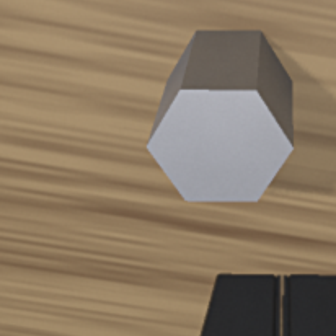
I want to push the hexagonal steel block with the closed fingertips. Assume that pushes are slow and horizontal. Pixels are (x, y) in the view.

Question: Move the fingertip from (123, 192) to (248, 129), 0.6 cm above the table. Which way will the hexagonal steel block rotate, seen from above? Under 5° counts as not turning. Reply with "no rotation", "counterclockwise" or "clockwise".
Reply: counterclockwise
